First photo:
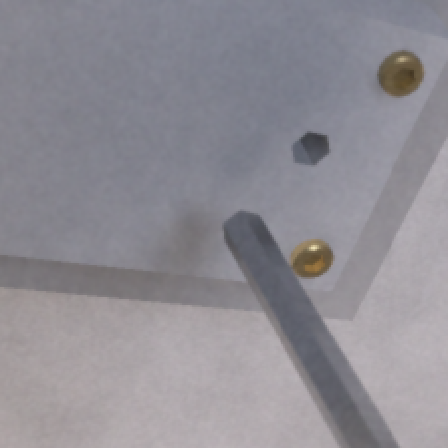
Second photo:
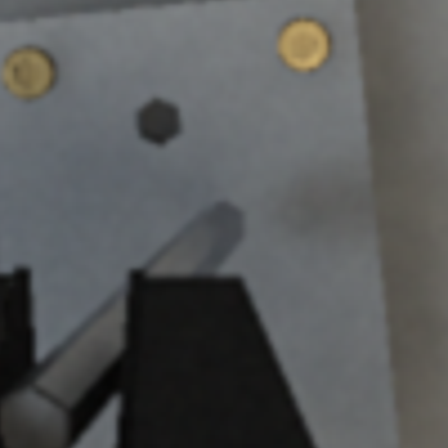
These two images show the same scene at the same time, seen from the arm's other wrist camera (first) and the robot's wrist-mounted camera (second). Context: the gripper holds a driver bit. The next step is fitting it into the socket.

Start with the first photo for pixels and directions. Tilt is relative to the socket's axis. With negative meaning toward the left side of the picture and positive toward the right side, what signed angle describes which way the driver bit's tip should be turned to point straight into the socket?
+4°
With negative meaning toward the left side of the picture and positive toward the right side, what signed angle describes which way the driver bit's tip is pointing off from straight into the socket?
-4°
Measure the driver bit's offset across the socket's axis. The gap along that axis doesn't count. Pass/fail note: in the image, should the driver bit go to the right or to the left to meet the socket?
To the right
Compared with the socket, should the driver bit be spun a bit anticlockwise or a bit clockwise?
anticlockwise
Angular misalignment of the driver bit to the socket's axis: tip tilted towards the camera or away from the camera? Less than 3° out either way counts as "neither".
away
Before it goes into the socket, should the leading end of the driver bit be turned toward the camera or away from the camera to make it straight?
toward
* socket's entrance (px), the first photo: (311, 149)
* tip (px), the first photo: (241, 226)
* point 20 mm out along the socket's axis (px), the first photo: (366, 253)
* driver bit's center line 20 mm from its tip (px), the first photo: (300, 328)
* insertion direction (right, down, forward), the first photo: [-0.41, -0.68, 0.61]
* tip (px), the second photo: (223, 223)
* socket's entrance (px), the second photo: (158, 122)
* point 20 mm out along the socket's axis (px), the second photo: (140, 142)
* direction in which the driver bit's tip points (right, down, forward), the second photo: [0.20, -0.07, 0.98]
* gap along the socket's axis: 9 mm
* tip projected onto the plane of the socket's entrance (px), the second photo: (227, 209)
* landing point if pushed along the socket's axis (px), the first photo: (219, 177)
